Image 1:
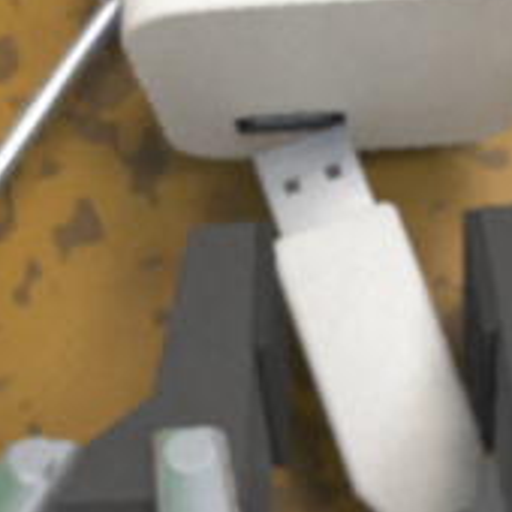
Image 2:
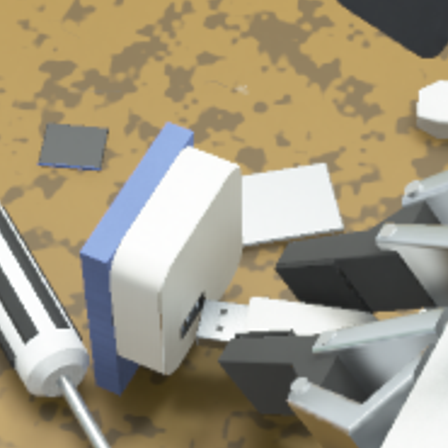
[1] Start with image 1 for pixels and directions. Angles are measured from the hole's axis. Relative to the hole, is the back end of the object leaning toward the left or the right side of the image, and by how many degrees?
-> Toward the right side, 16 degrees

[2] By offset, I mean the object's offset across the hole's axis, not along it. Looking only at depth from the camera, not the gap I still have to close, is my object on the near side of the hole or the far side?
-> It's on the far side.

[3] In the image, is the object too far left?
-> No

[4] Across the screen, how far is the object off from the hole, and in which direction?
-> 1 mm to the right
